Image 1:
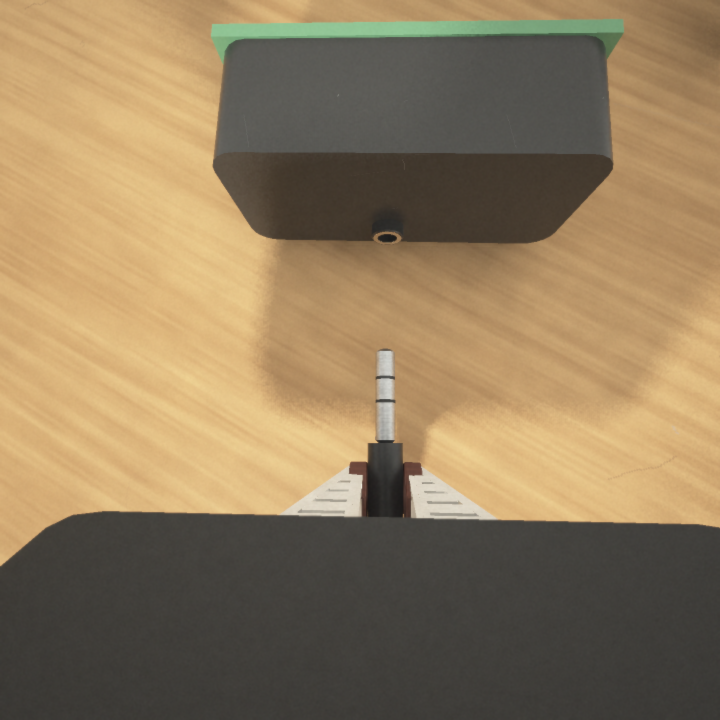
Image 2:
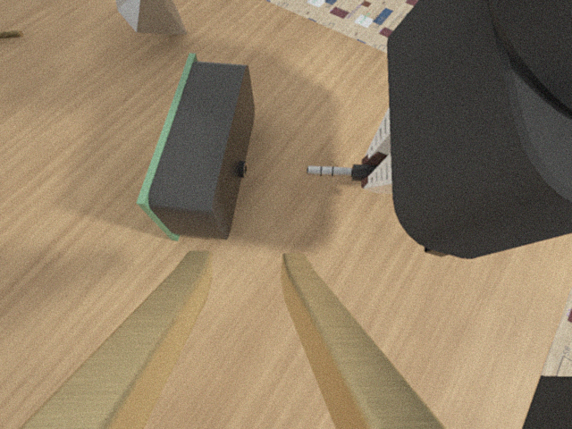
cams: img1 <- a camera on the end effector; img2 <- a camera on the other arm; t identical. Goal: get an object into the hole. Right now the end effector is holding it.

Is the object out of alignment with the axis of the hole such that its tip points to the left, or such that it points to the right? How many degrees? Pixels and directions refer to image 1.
left, 2 degrees

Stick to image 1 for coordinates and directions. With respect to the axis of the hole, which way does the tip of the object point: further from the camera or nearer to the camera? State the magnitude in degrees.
further, 3 degrees

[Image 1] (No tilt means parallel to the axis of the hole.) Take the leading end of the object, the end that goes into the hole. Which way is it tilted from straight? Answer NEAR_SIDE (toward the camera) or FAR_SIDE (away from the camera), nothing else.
FAR_SIDE

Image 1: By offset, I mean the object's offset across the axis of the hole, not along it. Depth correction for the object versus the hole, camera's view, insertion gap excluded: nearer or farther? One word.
farther
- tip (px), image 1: (385, 350)
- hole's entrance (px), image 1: (387, 238)
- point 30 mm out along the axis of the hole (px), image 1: (384, 318)
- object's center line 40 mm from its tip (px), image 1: (385, 476)
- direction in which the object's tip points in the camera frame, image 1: [0.01, -0.98, 0.20]
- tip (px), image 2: (306, 170)
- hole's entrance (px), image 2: (245, 169)
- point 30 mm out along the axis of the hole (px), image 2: (288, 174)
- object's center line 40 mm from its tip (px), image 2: (367, 173)
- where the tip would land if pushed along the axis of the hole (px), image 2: (244, 164)
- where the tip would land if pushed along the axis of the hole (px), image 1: (388, 229)
